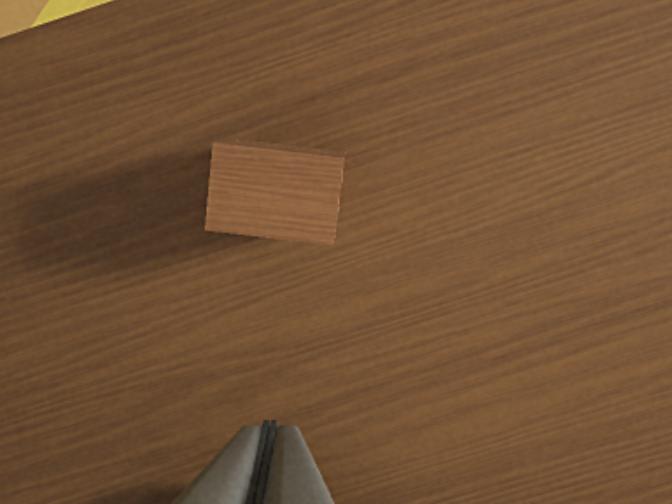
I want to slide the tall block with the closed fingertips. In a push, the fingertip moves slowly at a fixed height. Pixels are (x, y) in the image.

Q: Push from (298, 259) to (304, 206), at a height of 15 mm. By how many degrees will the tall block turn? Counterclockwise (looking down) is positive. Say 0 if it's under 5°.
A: 14
